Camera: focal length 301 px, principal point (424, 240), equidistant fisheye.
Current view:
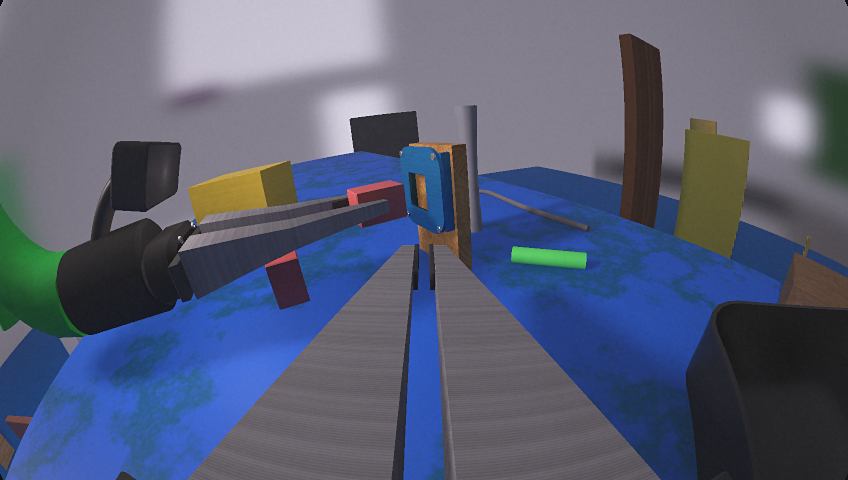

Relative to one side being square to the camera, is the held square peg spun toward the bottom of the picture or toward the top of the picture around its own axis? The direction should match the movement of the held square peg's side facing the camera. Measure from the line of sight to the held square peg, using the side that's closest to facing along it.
Down
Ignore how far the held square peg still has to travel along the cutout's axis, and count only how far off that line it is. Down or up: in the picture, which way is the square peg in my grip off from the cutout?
down
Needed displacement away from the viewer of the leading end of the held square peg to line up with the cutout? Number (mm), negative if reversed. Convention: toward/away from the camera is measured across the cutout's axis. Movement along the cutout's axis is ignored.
-0.3
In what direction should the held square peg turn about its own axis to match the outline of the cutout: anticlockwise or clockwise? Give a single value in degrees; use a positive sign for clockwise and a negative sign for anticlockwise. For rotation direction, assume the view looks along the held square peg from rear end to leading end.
0
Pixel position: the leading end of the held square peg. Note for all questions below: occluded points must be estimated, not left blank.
(399, 197)
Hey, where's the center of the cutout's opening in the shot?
(417, 191)
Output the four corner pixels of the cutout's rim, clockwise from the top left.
(407, 172), (424, 175), (427, 212), (411, 205)
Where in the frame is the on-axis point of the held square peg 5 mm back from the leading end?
(392, 198)
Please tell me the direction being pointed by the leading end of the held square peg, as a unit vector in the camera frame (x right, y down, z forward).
[0.87, -0.26, 0.42]
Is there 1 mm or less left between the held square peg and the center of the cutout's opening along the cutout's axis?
No
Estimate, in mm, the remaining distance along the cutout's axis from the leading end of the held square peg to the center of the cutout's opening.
14.4 mm
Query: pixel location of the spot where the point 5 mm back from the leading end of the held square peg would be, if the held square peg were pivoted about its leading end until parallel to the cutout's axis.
(392, 198)
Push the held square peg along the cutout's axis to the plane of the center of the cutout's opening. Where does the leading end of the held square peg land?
(417, 193)
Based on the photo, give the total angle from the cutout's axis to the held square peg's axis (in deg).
0
